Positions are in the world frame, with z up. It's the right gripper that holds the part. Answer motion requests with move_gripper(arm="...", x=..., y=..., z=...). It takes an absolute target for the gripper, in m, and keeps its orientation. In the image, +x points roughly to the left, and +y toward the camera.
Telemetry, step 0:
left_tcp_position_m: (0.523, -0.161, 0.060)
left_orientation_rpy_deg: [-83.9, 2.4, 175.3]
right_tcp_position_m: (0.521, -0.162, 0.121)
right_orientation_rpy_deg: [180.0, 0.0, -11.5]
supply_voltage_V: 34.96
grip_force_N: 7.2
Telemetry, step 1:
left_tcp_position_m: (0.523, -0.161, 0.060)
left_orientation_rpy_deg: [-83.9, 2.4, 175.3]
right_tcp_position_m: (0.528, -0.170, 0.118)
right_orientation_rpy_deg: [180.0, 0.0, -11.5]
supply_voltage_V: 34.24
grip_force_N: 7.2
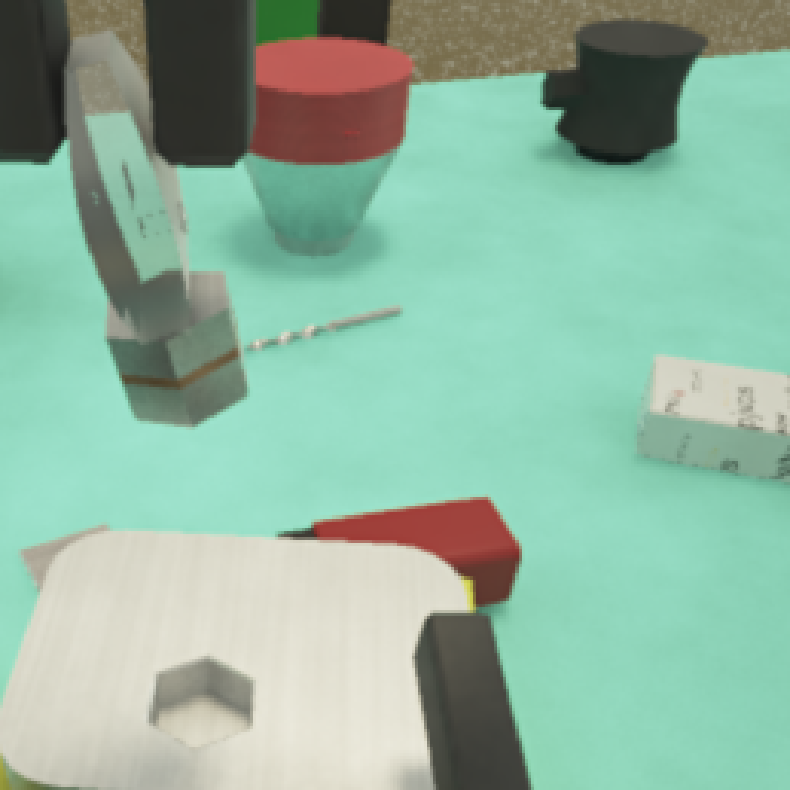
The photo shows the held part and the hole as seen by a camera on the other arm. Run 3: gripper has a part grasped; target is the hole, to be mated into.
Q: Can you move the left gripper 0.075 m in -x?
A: move_gripper(arm="left", x=0.448, y=-0.161, z=0.060)
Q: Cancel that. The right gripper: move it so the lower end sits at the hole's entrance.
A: move_gripper(arm="right", x=0.529, y=-0.169, z=0.063)
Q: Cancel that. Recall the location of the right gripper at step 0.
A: (0.521, -0.162, 0.121)
